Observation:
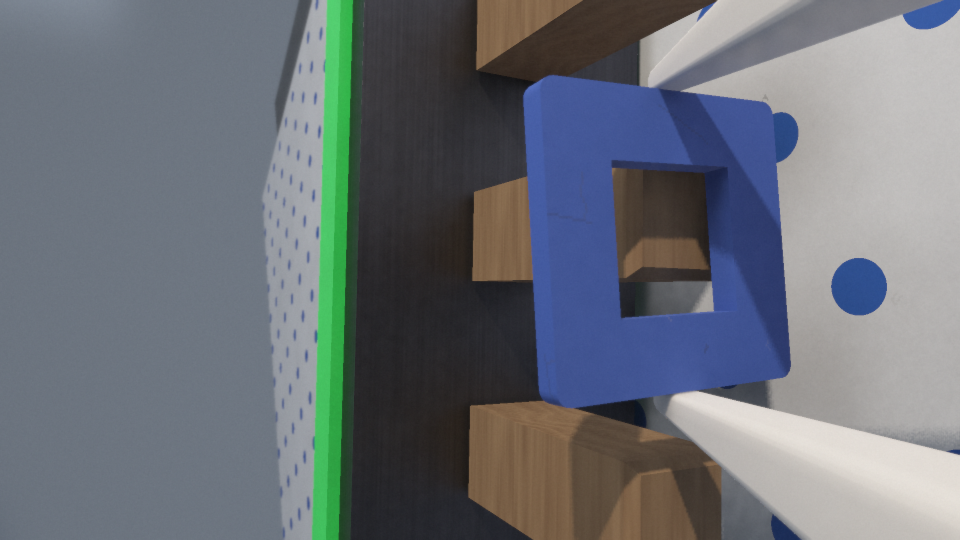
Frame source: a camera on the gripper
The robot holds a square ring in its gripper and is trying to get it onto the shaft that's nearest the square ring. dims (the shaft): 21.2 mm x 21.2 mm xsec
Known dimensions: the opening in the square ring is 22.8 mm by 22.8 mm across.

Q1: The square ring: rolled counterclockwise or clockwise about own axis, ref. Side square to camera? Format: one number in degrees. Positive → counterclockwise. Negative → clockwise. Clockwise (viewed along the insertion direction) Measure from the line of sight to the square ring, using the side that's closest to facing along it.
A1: -6

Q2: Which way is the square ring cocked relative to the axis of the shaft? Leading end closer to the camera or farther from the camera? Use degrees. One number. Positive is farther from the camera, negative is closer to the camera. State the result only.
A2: 0

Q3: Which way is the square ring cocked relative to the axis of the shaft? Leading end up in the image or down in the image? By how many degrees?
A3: down, 2 degrees

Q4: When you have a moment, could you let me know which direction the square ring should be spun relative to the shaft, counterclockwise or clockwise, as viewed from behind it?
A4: Clockwise

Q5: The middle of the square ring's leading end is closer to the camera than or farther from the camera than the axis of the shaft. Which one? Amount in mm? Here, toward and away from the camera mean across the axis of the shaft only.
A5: closer, 9.3 mm

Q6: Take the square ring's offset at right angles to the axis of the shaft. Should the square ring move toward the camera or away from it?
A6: away

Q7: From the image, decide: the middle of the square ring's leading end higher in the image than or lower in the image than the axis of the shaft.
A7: lower
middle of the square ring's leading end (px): (655, 242)
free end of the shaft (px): (683, 215)
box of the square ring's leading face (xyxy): [521, 84, 767, 405]
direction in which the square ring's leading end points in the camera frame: [-0.45, 0.06, 0.89]
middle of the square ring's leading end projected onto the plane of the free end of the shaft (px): (643, 243)
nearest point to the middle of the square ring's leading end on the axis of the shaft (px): (696, 214)
